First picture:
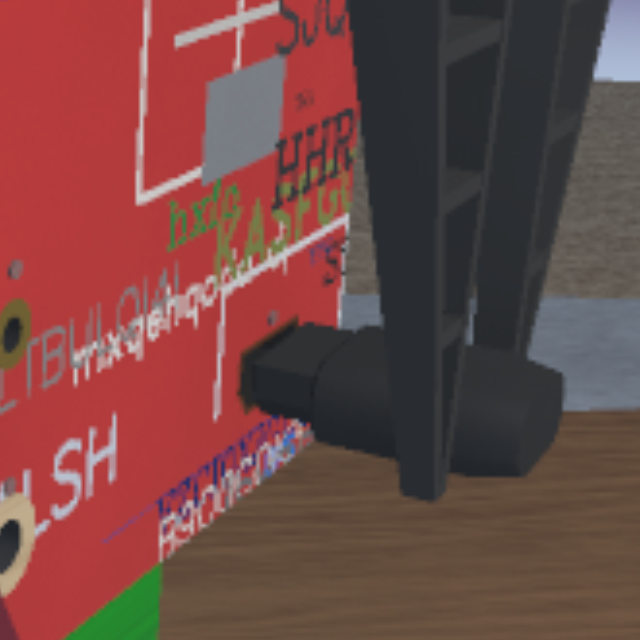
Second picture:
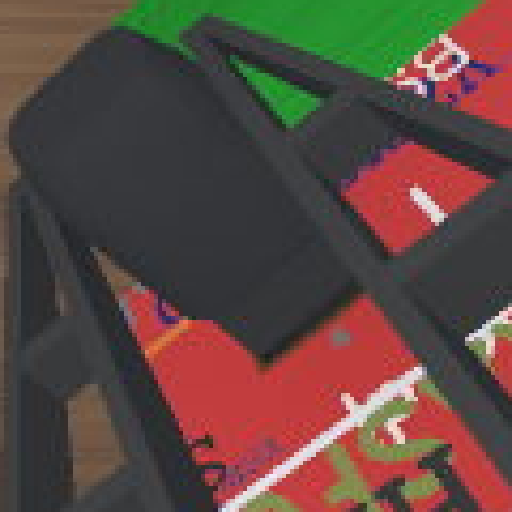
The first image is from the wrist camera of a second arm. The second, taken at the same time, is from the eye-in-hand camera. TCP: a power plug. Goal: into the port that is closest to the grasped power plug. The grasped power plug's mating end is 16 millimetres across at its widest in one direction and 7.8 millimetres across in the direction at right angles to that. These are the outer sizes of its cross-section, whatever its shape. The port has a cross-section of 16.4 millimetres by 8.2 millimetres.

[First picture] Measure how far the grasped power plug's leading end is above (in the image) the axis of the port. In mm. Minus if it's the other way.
0.0

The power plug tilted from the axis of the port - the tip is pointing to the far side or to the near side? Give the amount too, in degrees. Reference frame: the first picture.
far side, 0.4°

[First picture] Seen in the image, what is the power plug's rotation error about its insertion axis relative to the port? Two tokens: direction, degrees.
anticlockwise 3.5

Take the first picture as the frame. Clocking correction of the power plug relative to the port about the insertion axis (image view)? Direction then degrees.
CW 3.5 deg

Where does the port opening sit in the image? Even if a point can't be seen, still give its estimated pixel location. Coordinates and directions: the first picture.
(267, 366)

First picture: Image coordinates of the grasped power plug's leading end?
(278, 369)

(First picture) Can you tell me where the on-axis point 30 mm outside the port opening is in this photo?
(490, 418)

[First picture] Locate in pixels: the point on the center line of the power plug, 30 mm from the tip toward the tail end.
(502, 416)

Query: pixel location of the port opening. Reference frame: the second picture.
(309, 291)

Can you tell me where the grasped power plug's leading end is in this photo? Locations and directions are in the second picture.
(299, 284)

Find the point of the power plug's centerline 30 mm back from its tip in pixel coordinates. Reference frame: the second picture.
(106, 123)

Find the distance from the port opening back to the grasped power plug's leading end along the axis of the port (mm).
1.4 mm

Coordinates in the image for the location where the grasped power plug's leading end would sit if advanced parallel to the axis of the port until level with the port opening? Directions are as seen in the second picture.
(308, 291)

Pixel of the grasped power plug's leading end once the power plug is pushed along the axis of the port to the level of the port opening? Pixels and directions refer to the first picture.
(268, 366)
